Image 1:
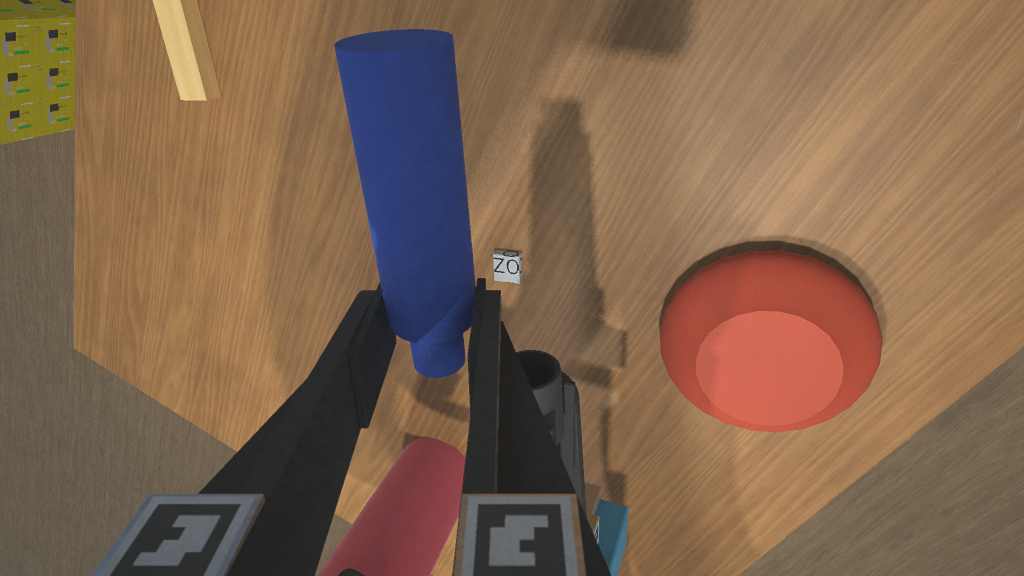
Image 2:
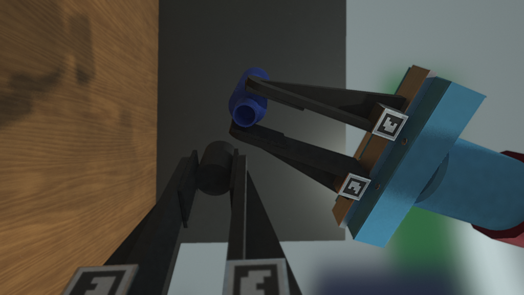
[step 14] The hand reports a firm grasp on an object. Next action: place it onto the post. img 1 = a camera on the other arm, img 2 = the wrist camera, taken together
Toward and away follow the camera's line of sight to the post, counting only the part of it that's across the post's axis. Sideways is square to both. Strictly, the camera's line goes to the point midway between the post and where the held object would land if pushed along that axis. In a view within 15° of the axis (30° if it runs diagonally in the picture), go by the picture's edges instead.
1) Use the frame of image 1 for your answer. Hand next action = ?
Swing the object's tail end 2° left and 3° away from the camera, pivoting on its leading end. Shift the object 25.9 mm left and 2.6 mm towards the camera. Then guide it straight on.
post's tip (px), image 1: (439, 361)
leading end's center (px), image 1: (528, 369)
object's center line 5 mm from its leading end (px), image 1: (529, 381)
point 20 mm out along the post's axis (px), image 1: (446, 410)
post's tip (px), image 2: (244, 115)
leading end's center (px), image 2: (221, 155)
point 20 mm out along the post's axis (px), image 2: (240, 127)
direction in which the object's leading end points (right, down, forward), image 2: [0.02, -0.46, 0.89]
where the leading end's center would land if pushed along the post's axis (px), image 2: (223, 149)
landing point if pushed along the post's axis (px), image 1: (527, 347)
